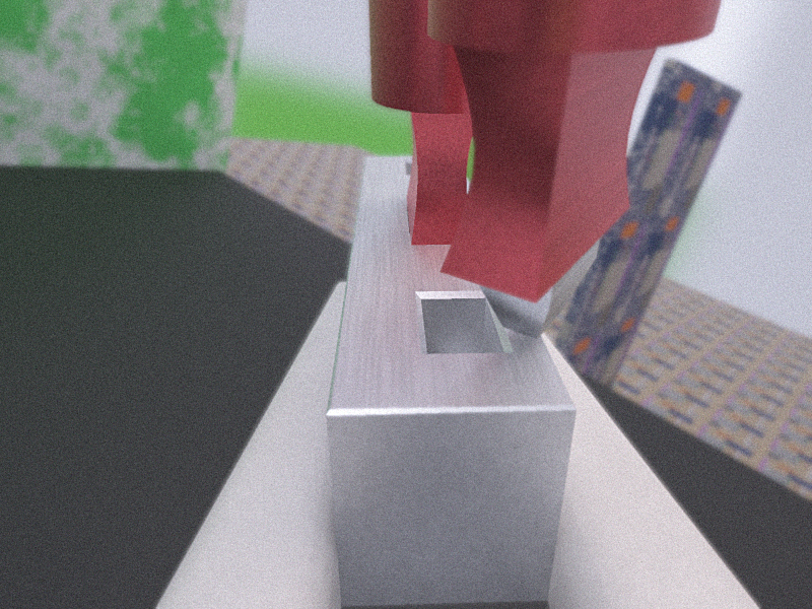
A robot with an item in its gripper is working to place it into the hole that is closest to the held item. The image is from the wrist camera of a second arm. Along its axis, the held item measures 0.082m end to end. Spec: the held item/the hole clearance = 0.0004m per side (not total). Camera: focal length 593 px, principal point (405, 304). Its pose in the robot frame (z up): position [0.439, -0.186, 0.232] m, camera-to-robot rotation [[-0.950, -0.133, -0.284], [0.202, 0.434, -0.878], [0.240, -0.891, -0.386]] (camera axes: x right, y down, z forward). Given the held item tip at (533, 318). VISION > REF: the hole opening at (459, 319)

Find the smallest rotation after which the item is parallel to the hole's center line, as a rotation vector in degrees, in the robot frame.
[5, 0, -1]

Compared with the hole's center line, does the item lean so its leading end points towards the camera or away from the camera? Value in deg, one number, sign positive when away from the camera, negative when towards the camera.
4.9

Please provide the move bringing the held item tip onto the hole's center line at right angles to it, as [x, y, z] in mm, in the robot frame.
[8.6, -4.4, -2.2]

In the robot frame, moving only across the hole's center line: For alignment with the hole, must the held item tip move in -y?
Yes

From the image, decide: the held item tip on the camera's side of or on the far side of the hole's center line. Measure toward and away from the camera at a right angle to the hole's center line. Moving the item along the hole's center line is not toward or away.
Camera's side

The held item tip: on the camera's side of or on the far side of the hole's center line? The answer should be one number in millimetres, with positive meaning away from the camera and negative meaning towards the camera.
-1

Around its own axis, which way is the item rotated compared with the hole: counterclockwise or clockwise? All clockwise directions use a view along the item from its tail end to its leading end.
Clockwise

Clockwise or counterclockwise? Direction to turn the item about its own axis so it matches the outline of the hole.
Counterclockwise

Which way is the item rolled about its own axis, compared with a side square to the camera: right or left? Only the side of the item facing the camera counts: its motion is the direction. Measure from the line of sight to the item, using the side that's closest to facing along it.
Left

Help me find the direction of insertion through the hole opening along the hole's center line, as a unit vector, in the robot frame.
[-0.25, 0.00, -0.97]

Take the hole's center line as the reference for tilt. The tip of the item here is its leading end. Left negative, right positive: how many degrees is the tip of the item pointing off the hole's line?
-1.6°

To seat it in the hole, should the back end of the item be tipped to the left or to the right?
left
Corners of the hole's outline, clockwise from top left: (420, 294), (486, 293), (505, 349), (427, 350)
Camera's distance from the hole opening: 8.2 cm
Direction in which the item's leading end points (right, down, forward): [-0.01, 0.85, 0.53]
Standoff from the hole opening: 1 mm
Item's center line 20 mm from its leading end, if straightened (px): (548, 169)
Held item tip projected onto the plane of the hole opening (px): (532, 327)
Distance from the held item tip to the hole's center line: 10 mm
